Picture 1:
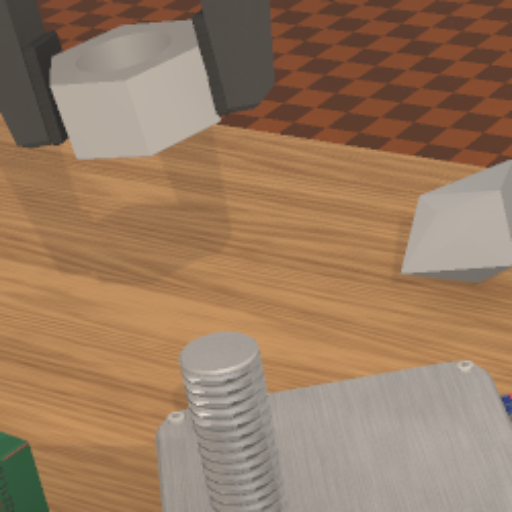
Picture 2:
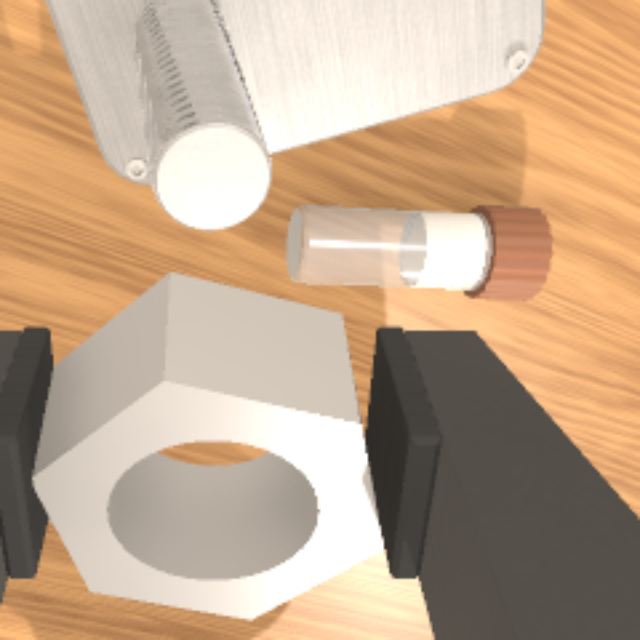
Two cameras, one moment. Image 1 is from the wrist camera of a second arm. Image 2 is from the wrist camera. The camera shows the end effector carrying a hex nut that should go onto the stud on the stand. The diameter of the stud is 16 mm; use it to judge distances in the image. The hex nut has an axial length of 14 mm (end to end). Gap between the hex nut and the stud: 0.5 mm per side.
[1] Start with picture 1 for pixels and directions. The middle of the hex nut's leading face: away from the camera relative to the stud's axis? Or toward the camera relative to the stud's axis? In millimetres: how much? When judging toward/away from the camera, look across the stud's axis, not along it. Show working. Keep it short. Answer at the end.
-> Picture 1: leading end at [148, 126], stud at [218, 350]
Picture 2: leading end at [213, 401], stud at [213, 180]
Let g be the gap along the axis, d the offset away from picture 1's camera, and s the offset to the right in picture 1
s ≈ -4.2 mm
In picture 1 it looks 40.8 mm out along the axis: 0.87 g + 0.49 d = 40.8
In picture 2 it looks 19.0 mm out along the axis: 0.5 g - 0.87 d - 0.06 s = 19.0
Solving: g = 44.6 mm, d = 4.1 mm
Answer: away, 4.1 mm

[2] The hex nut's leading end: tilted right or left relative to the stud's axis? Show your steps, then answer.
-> Leading end at [148, 126]
10 mm back along its center line: [130, 71]
If it were straight, that would be at [136, 71]
The difference has a component of 6.4 px left
At about 5.86 px/mm, that's 6.4 / 5.86 = 1.1 mm
Its back end leans asin(1.1 / 10) = 6° that way, so its leading end points right
Answer: right

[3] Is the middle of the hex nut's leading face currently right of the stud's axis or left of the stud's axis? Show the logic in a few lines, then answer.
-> Leading end at [148, 126], stud at [218, 350]
Gap along the axis ≈ 44.6 mm
Pushed straight on, it lands at [194, 345]
Its miss has a component of 22.1 px left
Scale that way ≈ 5.25 px/mm
Offset = 22.1 / 5.25 = 4.2 mm
Answer: left
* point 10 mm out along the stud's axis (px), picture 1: [209, 304]
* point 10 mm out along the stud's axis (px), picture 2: [222, 221]
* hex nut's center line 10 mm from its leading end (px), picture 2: [213, 482]
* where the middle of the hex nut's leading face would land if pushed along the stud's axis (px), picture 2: [173, 164]
